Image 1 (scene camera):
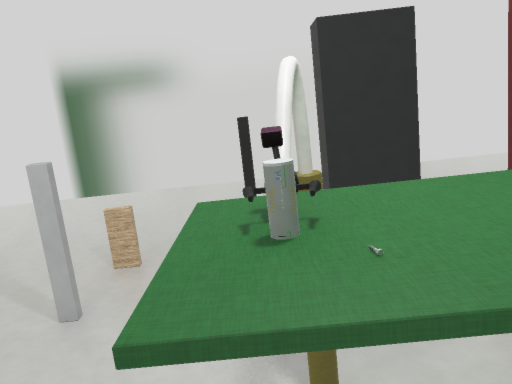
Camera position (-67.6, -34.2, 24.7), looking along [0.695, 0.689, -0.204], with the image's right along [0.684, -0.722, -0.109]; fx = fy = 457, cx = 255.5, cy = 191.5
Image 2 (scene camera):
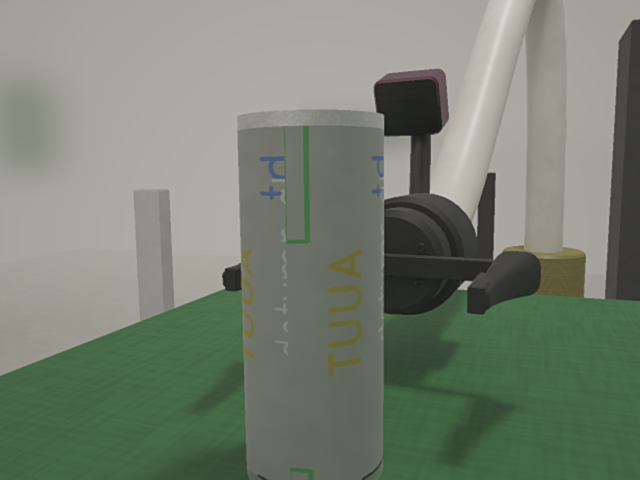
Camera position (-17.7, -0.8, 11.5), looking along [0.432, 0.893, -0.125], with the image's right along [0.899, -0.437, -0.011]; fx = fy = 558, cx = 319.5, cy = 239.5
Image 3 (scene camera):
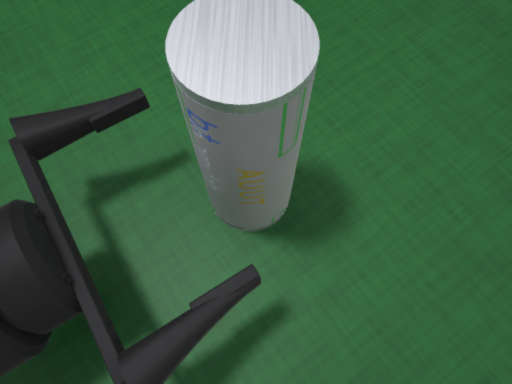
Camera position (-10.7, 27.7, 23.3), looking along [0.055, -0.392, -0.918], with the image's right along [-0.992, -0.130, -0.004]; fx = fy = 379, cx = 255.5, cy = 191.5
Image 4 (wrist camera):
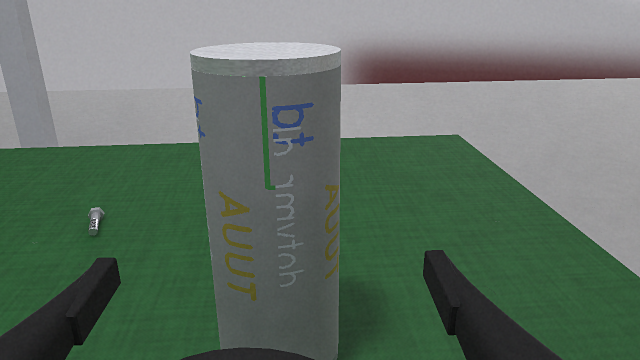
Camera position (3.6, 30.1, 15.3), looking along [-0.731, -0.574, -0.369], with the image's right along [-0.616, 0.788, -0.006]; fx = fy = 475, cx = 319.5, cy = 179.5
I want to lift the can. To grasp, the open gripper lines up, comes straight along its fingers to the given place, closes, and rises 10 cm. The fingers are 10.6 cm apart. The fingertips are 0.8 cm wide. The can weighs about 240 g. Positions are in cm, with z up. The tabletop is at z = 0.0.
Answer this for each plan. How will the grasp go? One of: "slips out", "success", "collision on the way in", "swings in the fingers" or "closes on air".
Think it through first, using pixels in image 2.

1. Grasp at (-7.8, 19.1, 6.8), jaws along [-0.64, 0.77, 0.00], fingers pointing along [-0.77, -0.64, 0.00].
Open fingertips: (216, 277) and (457, 297)
Their height above the table: 6.8 cm
Way in: clear.
The fingers overlap it by 1.0 cm from their tips.
They meet a corner or a slope.
That's too steep for friction to hold.
Answer: slips out
